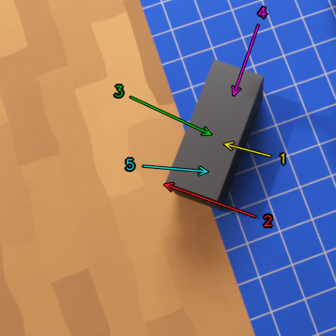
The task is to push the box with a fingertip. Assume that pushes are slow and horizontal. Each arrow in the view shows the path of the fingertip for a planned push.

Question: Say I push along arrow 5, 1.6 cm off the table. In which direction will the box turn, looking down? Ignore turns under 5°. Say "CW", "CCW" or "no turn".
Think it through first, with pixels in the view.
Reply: The push goes from (143, 166) to (206, 171).
In the view, it goes mostly right.
The center of mass is at (218, 137).
The push's line passes below the center of mass.
Pushing right, below the center of mass, turns it counterclockwise.
Answer: CCW
